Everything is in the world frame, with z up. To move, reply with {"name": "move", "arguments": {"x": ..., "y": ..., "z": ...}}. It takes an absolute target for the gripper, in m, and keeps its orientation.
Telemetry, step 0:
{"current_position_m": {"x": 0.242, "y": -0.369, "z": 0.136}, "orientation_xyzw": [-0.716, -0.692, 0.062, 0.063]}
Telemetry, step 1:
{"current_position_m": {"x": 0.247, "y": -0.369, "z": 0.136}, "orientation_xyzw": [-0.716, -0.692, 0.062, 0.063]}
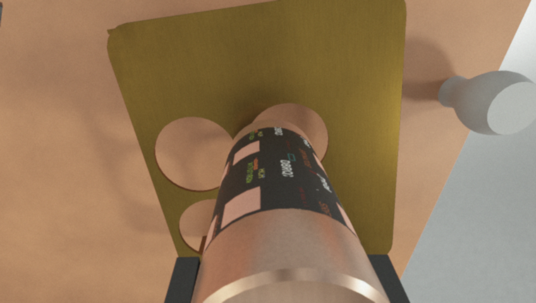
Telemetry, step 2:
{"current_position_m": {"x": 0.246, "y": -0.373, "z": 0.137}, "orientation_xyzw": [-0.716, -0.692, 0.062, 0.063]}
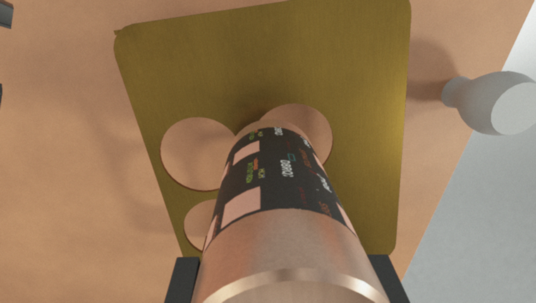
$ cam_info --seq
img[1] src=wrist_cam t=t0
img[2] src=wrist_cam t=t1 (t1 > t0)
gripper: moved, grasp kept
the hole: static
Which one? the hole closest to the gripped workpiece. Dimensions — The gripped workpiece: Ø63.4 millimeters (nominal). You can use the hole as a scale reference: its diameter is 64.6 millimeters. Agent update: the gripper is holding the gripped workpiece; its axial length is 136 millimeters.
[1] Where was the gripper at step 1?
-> {"x": 0.247, "y": -0.369, "z": 0.136}
